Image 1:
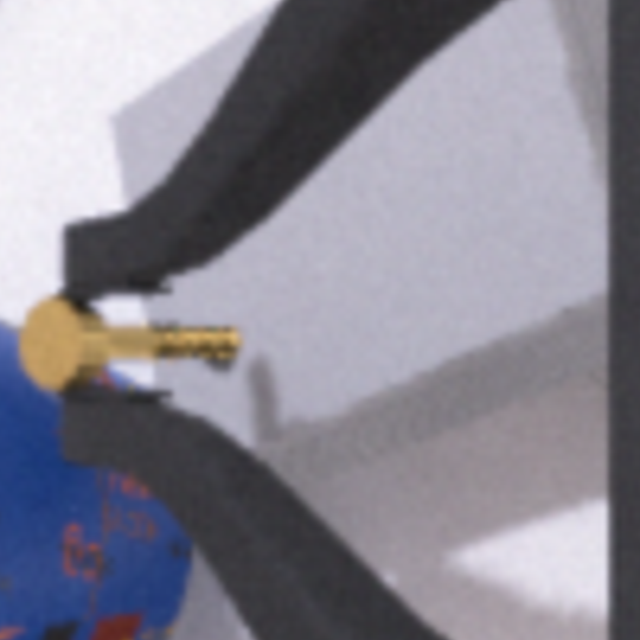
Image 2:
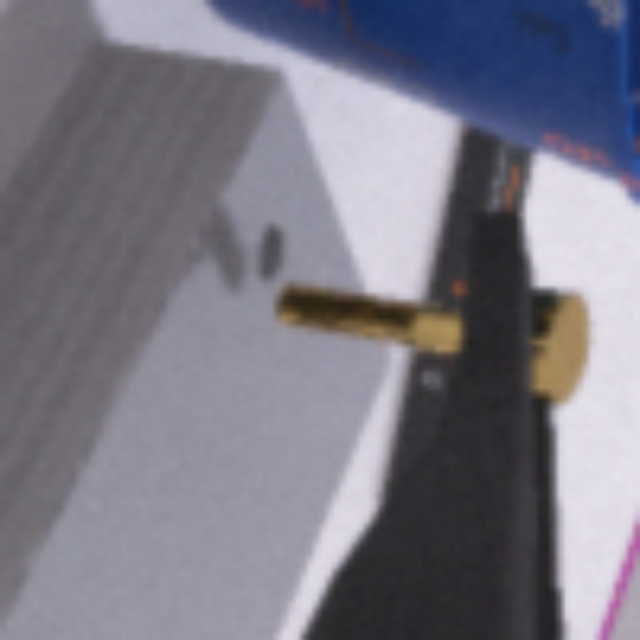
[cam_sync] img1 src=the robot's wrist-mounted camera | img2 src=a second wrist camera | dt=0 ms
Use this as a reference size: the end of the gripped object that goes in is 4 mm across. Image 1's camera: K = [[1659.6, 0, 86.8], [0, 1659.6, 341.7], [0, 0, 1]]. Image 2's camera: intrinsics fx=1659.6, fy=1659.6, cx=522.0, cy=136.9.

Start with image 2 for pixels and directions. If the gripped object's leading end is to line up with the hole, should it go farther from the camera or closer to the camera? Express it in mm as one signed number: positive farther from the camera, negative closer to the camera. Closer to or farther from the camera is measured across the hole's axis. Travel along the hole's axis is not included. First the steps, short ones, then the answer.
Image 2: tip at [286, 303], hole at [273, 252]
Image 1: tip at [229, 342], hole at [218, 353]
Let g be the gap along the axis, d the offset away from image 2's camera, and s the offset downward in image 2
s ≈ 4.4 mm
In image 2 it looks 2.1 mm out along the axis: 0.91 g + 0.42 d - 0.01 s = 2.1
In image 1 it looks -1.4 mm across the axis (down is positive): -0.55 d - 0.84 s = -1.4
Solving: g = 4.3 mm, d = -4.2 mm
Final answer: 4.2
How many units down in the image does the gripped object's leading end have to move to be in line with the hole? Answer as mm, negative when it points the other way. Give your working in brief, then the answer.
Tip at [286, 303], hole at [273, 252]
Gap along the axis ≈ 4.2 mm
Pushed straight in, it lands at [244, 295]
Its miss has a component of 47.8 px down in the image
Scale that way ≈ 10.82 px/mm
Offset = 47.8 / 10.82 = 4.4 mm
Final answer: -4.4
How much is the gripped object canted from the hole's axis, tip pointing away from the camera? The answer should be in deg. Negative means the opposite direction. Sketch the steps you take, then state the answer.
Tip at [286, 303]
20 mm back along its center line: [482, 335]
If it were straight, that would be at [492, 345]
The difference has a component of 9.2 px closer to the camera
At about 3.38 px/mm, that's 9.2 / 3.38 = 2.7 mm
Its rear end leans asin(2.7 / 20) = 8° that way, so its tip points farther from the camera
Final answer: 8
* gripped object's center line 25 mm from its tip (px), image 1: [71, 342]
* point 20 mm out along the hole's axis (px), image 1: [89, 333]
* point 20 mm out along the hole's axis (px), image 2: [471, 290]
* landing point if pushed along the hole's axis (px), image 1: [255, 346]
